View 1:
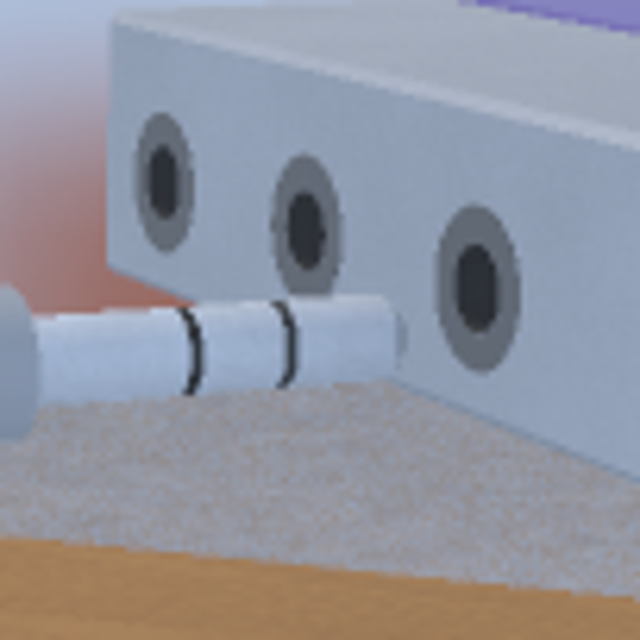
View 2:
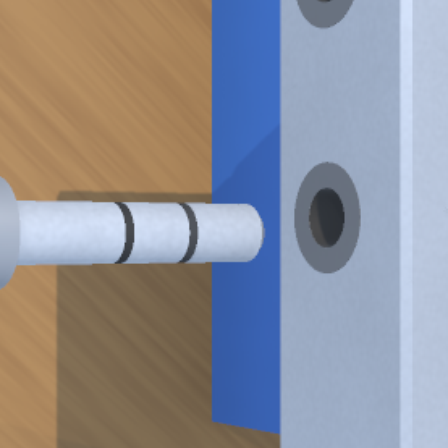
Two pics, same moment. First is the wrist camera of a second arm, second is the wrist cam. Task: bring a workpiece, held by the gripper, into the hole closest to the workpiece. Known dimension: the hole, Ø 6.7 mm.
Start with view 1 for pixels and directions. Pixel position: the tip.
(390, 336)
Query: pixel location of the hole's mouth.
(477, 288)
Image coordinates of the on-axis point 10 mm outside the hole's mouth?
(356, 296)
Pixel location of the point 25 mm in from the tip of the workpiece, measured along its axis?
(75, 359)
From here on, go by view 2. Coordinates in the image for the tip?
(253, 232)
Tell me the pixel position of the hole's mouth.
(326, 217)
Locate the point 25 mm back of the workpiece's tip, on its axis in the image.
(43, 232)
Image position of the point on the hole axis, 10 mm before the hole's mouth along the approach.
(251, 217)
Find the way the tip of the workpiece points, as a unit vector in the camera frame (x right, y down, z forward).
[0.79, 0.00, 0.62]
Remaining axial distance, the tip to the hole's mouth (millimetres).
8.0 mm
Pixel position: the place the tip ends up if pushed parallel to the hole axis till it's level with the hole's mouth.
(312, 232)
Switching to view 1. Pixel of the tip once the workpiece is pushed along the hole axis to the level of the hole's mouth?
(486, 329)
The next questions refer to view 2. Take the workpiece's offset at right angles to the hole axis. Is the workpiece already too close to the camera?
No
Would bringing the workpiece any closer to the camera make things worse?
No
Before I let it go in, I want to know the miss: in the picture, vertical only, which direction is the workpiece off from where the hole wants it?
Down
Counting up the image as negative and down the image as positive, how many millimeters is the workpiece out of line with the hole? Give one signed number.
+1.7 mm
